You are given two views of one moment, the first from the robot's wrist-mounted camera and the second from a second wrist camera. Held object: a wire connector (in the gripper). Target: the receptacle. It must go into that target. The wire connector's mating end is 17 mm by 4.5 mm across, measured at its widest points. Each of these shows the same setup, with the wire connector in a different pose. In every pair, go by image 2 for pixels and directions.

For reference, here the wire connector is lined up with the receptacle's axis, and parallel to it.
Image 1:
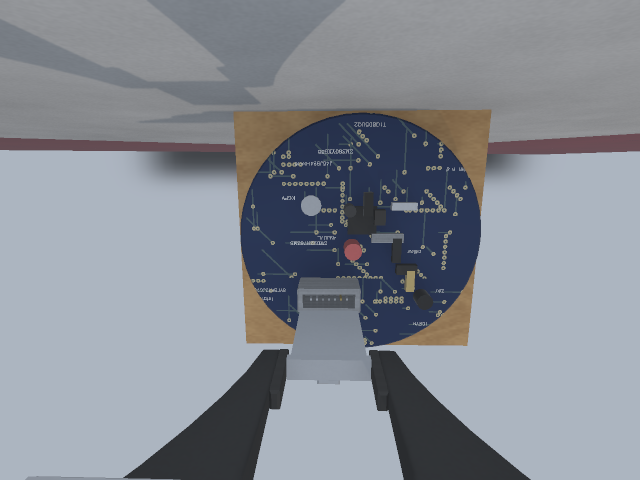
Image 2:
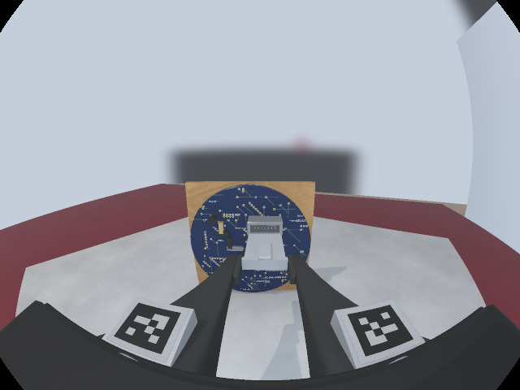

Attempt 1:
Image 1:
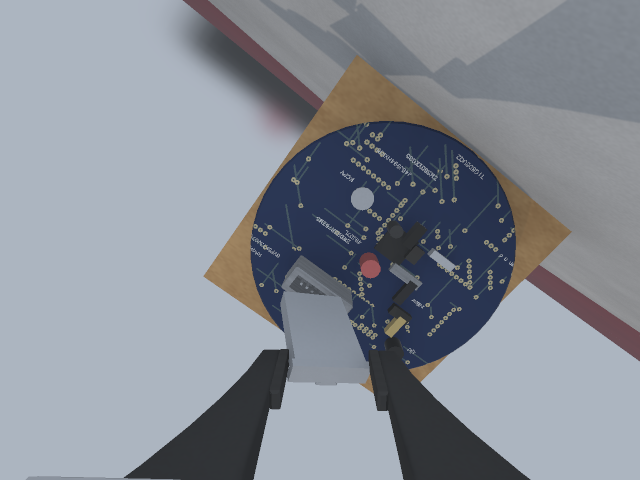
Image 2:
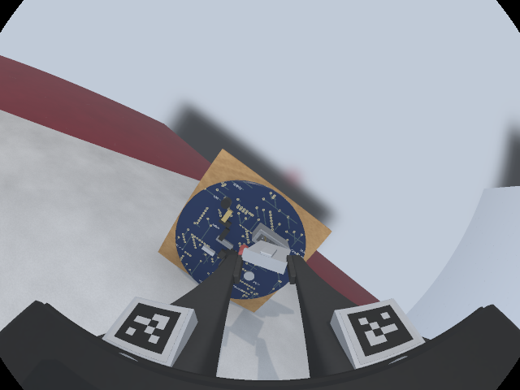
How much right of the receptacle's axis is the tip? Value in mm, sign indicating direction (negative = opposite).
1

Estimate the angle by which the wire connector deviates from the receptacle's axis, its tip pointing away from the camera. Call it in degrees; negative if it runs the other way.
17

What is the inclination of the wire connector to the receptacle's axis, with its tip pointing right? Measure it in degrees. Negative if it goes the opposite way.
12

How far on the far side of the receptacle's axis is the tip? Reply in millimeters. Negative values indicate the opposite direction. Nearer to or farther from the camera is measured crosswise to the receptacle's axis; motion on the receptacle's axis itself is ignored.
1

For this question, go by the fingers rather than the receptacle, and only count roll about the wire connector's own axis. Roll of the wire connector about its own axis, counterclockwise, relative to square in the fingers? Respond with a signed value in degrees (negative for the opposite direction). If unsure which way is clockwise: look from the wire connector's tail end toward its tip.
-16
